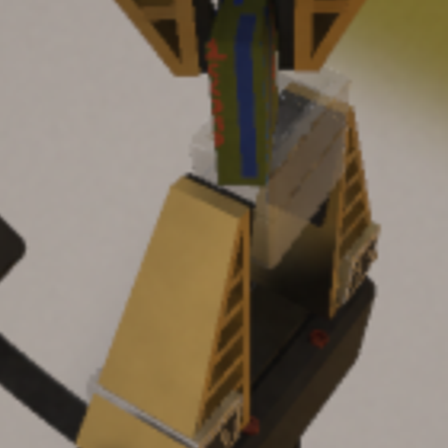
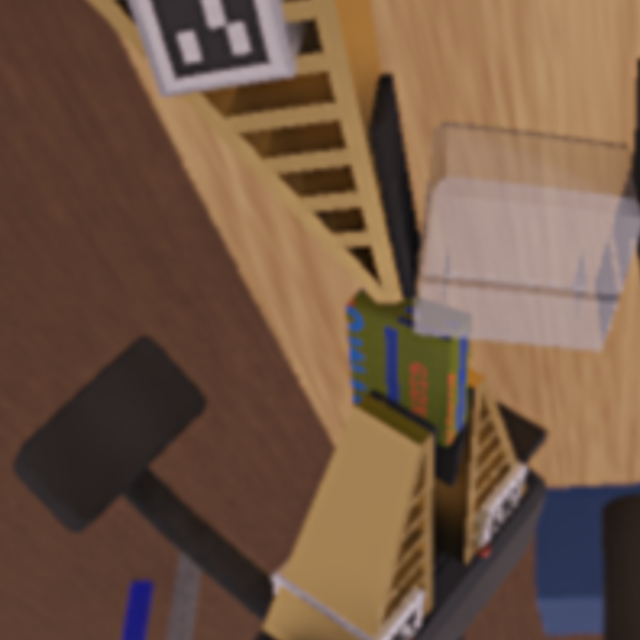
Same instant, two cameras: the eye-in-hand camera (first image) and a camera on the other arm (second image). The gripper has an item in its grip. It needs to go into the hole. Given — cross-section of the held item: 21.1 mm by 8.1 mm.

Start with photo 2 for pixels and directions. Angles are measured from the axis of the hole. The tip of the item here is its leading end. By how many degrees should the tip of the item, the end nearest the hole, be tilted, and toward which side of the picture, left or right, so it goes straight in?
5° to the right
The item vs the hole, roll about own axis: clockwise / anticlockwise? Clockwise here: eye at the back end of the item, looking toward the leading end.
Anticlockwise
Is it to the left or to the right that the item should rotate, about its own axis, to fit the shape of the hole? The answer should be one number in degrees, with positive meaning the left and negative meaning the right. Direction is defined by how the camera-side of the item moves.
-26
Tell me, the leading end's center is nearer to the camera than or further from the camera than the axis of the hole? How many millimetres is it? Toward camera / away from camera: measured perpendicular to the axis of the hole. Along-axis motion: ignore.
Further, 4 mm
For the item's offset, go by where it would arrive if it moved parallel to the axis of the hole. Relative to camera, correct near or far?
Near
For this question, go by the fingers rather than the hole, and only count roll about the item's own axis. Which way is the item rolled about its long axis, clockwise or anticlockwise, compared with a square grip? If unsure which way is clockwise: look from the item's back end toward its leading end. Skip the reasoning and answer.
Clockwise
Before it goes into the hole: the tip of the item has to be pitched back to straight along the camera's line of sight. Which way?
Toward the lens
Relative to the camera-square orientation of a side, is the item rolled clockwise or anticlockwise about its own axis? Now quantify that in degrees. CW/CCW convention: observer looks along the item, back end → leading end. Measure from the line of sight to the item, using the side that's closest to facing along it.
Anticlockwise, 29°
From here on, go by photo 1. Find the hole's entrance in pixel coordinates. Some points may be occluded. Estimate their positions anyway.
(272, 107)
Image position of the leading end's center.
(249, 146)
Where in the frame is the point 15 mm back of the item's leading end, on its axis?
(245, 76)
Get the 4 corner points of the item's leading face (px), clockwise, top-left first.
(236, 109), (274, 110), (264, 186), (222, 185)
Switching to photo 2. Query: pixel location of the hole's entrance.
(507, 305)
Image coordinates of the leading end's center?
(408, 306)
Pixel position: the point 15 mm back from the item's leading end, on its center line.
(408, 367)
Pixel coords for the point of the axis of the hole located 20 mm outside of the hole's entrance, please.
(490, 383)
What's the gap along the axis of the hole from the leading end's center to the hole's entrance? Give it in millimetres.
7 mm
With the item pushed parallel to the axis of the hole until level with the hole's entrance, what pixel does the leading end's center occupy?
(411, 275)
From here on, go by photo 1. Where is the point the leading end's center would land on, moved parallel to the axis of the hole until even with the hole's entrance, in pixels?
(250, 174)
